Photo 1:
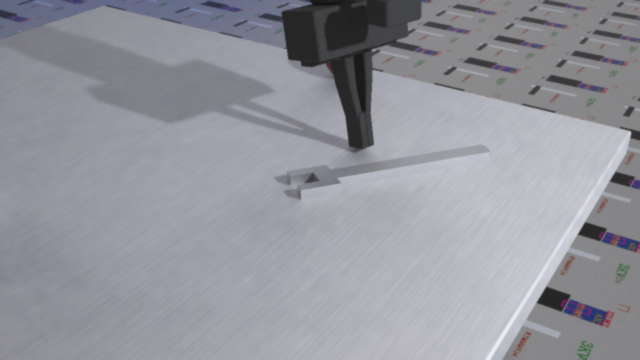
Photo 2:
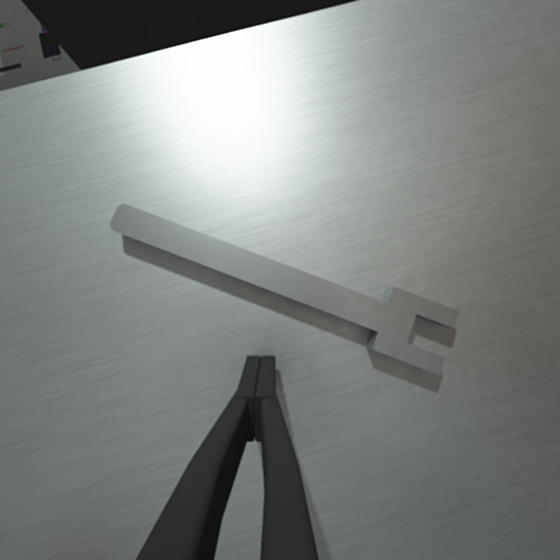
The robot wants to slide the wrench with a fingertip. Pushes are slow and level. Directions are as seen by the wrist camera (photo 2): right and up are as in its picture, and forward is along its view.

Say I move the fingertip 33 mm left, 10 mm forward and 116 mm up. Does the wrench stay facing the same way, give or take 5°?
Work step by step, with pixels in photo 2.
The push goes from (261, 373) to (210, 179).
In photo 2, it goes mostly up.
The center of mass is at (293, 284).
The push's line passes left of the center of mass.
Pushing up, left of the center of mass, turns it clockwise.
Answer: No.

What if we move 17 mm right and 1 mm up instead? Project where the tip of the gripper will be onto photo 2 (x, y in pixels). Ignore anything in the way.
(290, 370)

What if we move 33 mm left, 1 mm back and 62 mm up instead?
(204, 265)

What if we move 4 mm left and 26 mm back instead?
(248, 394)
